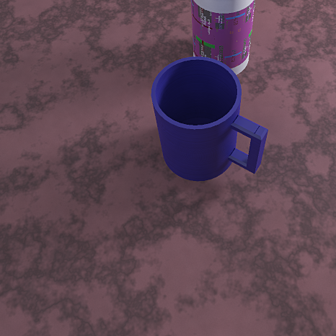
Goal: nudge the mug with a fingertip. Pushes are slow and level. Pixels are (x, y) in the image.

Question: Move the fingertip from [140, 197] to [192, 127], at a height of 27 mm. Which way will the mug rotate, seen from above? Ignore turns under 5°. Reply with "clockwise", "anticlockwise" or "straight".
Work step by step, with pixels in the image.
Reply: In the image, it goes mostly up.
The center of mass is at [203, 128]. Projected to the push's height, it's at [203, 136].
The push's line passes left of the center of mass.
Pushing up, left of the center of mass, turns it clockwise.
Answer: clockwise
